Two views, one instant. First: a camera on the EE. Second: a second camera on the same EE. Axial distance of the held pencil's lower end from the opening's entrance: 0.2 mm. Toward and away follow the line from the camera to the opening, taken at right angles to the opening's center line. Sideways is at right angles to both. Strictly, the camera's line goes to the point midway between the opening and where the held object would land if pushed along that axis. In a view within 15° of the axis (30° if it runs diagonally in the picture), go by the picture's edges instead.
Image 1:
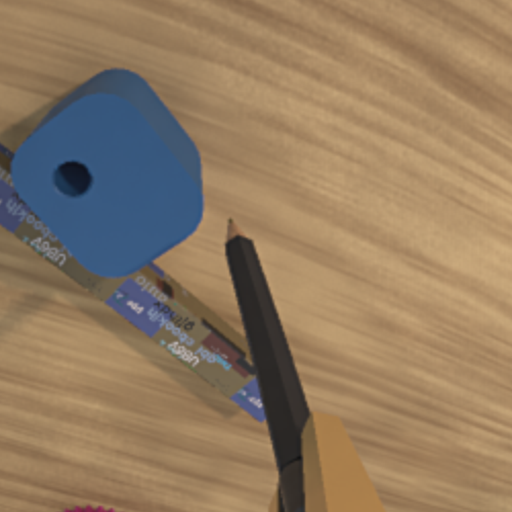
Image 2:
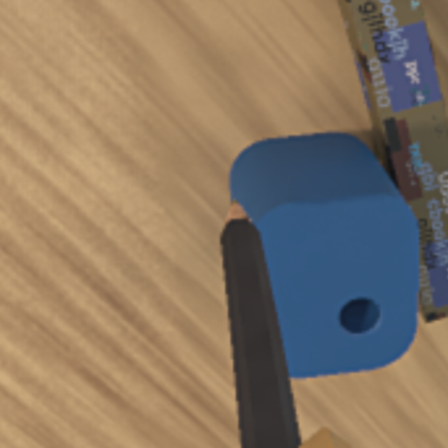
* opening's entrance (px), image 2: (360, 317)
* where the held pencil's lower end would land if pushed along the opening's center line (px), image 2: (234, 200)
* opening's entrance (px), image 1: (71, 179)
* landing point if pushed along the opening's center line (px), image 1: (230, 219)
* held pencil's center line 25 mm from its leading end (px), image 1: (242, 261)
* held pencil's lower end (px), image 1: (230, 219)

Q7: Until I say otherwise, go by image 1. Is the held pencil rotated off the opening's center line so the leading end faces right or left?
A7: left

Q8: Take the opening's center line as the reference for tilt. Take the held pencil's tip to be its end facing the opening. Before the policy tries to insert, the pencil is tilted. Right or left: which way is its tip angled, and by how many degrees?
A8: Left, 4 degrees
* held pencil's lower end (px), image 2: (234, 200)

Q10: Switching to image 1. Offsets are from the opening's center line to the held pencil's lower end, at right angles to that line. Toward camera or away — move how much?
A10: 5.7 mm toward the camera.

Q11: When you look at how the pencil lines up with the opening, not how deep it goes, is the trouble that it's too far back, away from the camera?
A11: Yes
